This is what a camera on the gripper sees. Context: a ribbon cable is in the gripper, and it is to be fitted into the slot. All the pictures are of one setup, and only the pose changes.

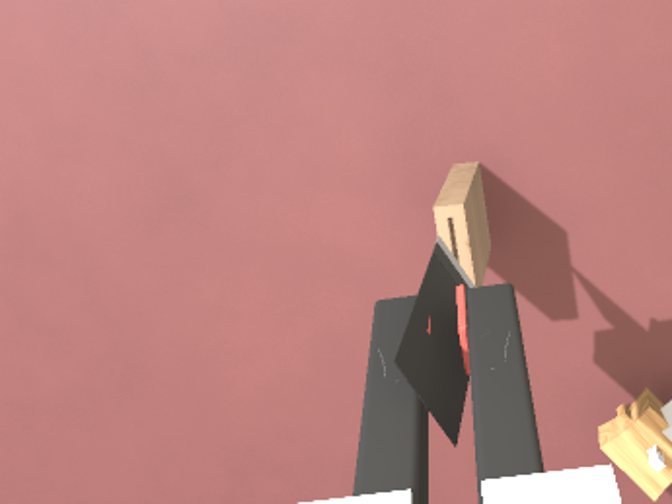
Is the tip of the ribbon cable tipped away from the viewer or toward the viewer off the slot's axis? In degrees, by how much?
2° toward
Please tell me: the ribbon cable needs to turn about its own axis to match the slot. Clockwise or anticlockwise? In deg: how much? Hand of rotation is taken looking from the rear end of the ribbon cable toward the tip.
26° clockwise
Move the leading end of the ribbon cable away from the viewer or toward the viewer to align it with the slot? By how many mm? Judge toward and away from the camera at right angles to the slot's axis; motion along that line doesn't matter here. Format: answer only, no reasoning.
1.2 mm away
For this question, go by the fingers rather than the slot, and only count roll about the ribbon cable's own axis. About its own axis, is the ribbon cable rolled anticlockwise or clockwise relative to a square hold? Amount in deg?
27° anticlockwise
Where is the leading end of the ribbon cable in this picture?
(461, 268)

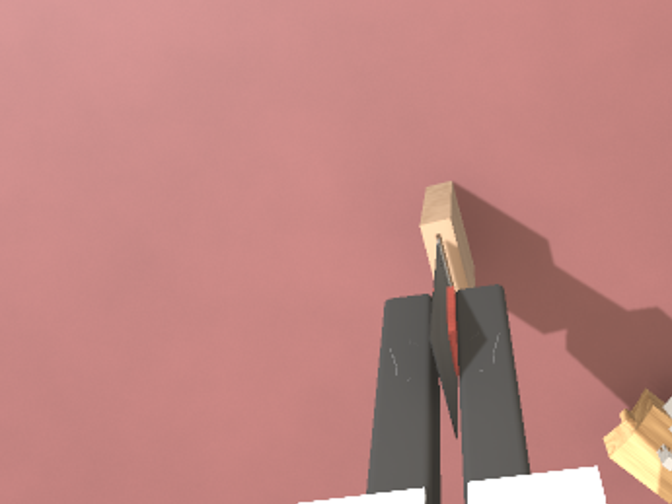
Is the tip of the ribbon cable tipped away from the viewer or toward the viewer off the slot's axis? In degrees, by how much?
0°
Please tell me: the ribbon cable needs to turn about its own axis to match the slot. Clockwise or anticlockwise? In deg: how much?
0°
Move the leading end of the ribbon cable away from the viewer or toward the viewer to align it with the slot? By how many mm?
0.0 mm
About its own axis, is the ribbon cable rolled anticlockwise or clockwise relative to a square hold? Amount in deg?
6° anticlockwise
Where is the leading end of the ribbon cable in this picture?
(448, 276)
